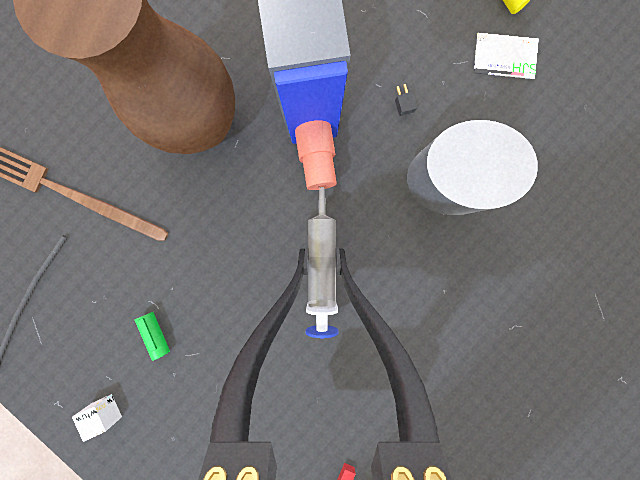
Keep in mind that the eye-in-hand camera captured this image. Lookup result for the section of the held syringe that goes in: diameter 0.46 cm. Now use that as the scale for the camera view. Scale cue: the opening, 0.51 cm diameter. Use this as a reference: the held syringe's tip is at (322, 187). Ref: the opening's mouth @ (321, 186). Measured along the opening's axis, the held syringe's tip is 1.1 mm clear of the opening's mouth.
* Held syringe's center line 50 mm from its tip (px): (322, 268)
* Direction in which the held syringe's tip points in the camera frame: [0.00, -1.00, 0.02]
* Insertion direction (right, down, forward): [-0.15, -0.99, 0.01]
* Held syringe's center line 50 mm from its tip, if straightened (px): (334, 267)
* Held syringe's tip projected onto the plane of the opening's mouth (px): (321, 186)

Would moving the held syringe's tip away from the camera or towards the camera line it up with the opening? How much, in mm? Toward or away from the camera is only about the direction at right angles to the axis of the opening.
Unclear from this view: probably between 9.0 mm towards and 4.0 mm away. I'd look again from closer, or from another side.

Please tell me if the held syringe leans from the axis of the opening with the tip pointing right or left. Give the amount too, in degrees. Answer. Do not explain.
Right, 9°

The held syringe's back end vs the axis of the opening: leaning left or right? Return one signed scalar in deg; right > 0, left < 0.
-9
